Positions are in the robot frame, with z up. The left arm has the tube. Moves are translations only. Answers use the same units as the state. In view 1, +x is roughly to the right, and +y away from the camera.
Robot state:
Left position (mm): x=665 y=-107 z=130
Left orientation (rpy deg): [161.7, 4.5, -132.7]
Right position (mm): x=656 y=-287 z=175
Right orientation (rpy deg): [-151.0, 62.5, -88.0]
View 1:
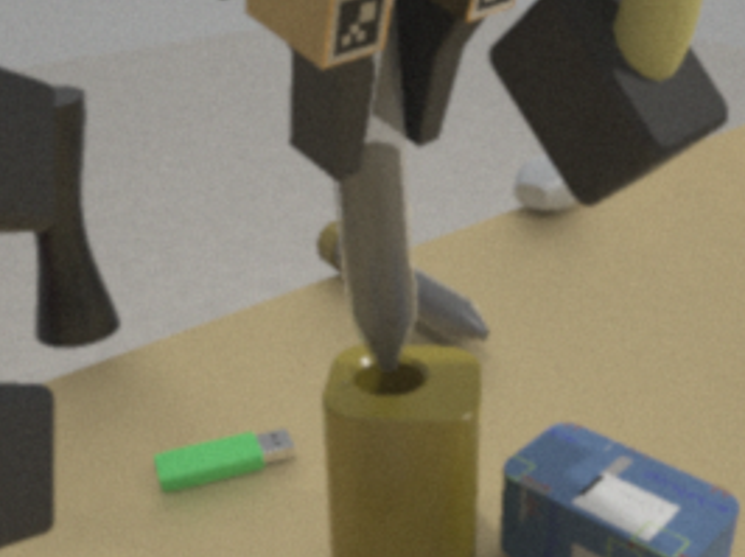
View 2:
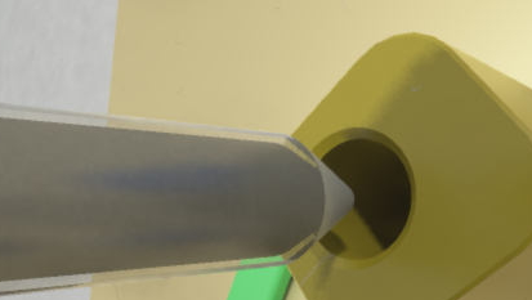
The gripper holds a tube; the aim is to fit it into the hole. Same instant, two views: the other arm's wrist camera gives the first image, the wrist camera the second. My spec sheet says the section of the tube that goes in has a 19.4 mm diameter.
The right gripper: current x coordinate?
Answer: 656
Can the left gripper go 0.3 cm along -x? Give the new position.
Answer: x=662 y=-107 z=130
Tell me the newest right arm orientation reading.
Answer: [-151.0, 62.5, -88.0]
